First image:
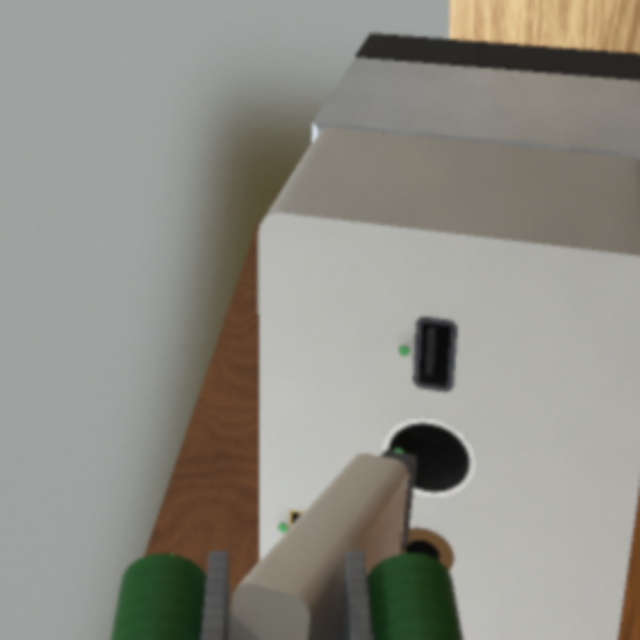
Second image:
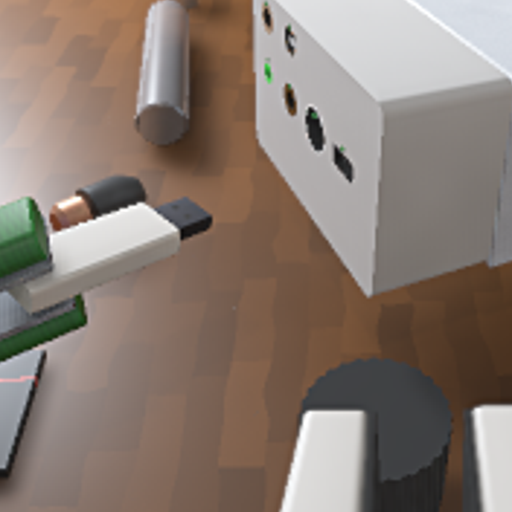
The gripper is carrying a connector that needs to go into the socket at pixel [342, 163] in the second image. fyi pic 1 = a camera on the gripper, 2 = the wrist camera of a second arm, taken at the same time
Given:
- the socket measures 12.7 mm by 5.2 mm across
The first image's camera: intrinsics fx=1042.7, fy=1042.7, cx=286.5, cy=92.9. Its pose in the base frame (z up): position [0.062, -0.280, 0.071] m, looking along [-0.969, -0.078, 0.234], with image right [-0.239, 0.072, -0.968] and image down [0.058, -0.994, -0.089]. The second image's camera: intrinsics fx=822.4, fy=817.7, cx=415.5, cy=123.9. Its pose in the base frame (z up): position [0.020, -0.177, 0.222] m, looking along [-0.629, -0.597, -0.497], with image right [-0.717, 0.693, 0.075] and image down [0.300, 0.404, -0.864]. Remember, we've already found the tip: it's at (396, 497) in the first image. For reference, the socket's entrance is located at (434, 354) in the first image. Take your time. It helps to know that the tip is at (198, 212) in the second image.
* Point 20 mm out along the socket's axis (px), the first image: (419, 423)
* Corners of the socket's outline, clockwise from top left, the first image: (421, 321), (451, 325), (447, 387), (418, 383)
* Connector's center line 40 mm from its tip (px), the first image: (302, 633)
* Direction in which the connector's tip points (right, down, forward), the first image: [0.33, 0.03, 0.94]
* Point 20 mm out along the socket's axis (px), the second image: (281, 177)
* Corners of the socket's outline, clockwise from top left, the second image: (334, 146), (351, 166), (351, 181), (334, 160)
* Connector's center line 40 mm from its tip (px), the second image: (59, 265)
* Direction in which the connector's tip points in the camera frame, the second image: [0.65, -0.25, 0.72]
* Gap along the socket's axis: 46.7 mm
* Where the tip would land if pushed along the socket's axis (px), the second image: (353, 176)
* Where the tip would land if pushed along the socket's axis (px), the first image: (437, 316)
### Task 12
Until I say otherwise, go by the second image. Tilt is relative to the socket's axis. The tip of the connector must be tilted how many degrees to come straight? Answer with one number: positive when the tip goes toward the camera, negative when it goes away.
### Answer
+19.7°
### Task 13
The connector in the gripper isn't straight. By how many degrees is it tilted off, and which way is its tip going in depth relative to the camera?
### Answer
19.7°, tip away from the camera
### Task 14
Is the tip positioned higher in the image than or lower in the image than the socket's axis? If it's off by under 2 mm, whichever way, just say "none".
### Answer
Lower
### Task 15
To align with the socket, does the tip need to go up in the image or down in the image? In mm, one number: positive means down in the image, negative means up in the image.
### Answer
-4.6
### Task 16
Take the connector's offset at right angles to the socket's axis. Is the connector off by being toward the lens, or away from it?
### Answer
Toward the lens, 6.2 mm.
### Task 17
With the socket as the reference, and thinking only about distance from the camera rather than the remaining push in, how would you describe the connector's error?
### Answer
Closer to the camera than the target
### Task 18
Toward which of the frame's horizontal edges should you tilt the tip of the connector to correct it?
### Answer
Toward the bottom edge
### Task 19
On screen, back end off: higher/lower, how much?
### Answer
Lower, 7.0°
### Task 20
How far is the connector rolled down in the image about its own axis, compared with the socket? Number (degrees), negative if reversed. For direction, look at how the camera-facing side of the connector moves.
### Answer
0.0
